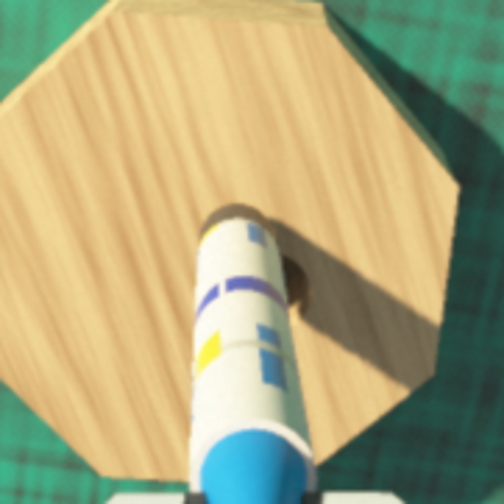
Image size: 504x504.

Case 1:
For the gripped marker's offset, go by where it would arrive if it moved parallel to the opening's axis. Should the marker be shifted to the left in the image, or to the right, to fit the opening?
It should be shifted to the right.
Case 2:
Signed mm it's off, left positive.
4.9 mm
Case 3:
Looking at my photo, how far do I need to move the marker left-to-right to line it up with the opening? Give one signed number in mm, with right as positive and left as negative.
+4.9 mm
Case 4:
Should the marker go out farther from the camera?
Yes
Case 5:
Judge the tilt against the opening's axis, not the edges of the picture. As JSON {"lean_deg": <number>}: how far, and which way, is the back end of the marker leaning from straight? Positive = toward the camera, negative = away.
{"lean_deg": 4}
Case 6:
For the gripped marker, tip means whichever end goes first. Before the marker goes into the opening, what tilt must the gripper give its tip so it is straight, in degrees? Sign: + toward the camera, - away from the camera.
+4°
